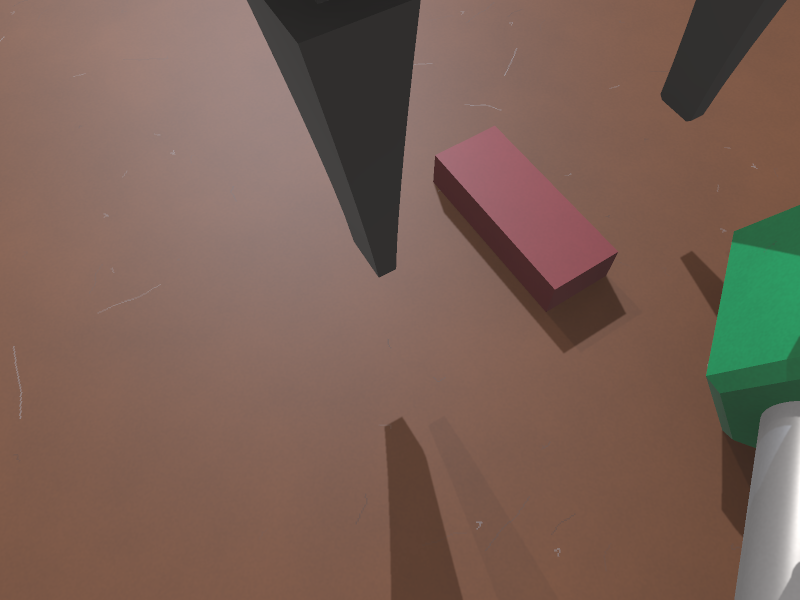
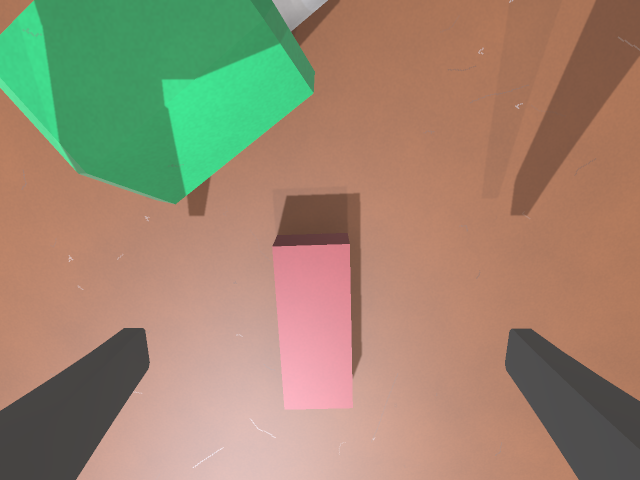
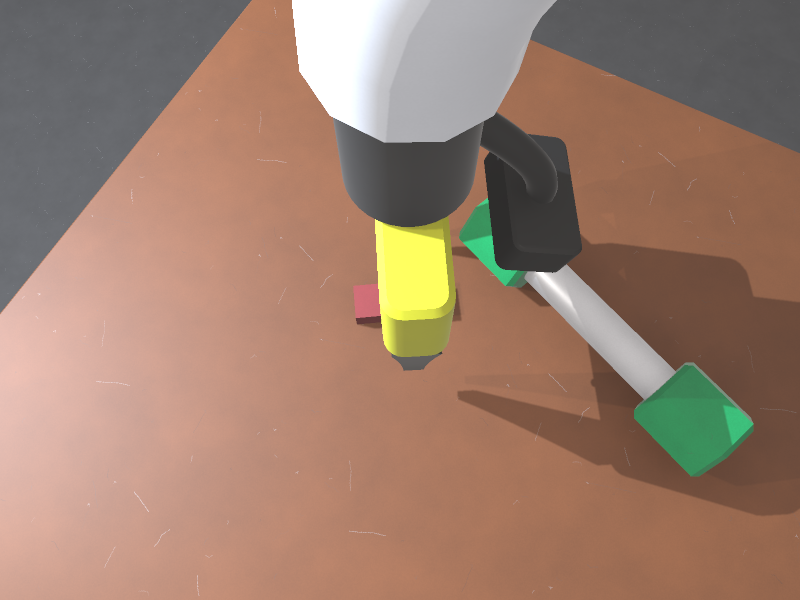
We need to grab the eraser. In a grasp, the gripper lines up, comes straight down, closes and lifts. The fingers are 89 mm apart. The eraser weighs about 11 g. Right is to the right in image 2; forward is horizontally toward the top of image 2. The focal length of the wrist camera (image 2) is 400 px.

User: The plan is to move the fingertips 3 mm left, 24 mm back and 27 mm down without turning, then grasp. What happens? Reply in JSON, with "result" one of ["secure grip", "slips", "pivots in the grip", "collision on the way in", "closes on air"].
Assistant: {"result": "secure grip"}
